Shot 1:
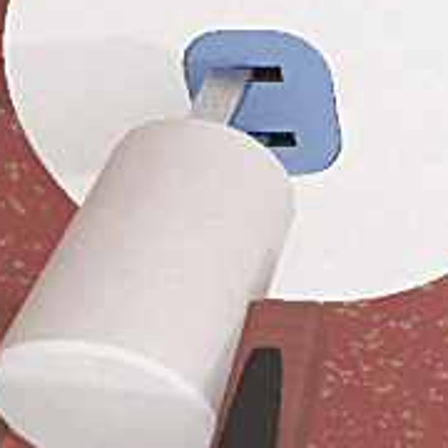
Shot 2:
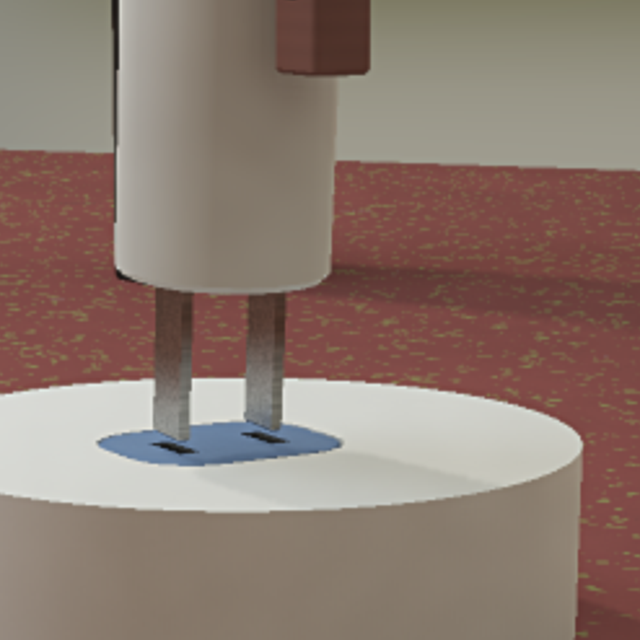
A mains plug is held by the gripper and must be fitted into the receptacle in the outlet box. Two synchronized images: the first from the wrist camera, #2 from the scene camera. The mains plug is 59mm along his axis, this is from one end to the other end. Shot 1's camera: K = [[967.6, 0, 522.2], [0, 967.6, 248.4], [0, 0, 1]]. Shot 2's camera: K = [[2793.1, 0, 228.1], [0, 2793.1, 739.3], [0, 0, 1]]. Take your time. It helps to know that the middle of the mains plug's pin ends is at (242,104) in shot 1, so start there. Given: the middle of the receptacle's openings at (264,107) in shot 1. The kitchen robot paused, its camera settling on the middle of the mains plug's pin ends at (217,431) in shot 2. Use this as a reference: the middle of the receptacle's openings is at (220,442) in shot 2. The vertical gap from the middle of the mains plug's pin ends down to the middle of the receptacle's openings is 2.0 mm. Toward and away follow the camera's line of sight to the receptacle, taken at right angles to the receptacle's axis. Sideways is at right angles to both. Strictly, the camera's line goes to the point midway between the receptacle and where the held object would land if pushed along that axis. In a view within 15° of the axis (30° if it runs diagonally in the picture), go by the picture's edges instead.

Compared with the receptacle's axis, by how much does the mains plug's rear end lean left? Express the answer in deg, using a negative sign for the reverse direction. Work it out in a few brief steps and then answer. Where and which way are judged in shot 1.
Tip at (242,104)
50 mm back along its center line: (130,353)
If it were straight, that would be at (156,354)
The difference has a component of 25.5 px left
At about 8.88 px/mm, that's 25.5 / 8.88 = 2.9 mm
Its rear end leans asin(2.9 / 50) = 3° that way, so its tip points right
=> 3
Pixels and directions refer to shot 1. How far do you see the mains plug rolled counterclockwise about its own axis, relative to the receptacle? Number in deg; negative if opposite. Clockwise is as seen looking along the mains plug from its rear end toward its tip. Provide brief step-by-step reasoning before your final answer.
Across its tip, its midline runs from (223,104) to (262,105)
Matched to the receptacle, that would run from (223,104) to (262,105)
So it's rolled about 0°
=> 0
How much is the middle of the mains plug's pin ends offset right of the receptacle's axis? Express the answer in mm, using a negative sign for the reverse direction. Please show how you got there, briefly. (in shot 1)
Tip at (242,104), receptacle at (264,107)
Gap along the axis ≈ 2.0 mm
Pushed straight in, it lands at (245,97)
Its miss has a component of 21.6 px left
Scale that way ≈ 6.62 px/mm
Offset = 21.6 / 6.62 = 3.3 mm
=> -3.3
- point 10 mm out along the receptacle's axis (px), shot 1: (252,147)
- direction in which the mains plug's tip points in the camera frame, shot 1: [0.06, -0.70, 0.71]
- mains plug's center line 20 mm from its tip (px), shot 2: (222,265)
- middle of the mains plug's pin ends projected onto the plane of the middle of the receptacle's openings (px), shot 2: (217,447)
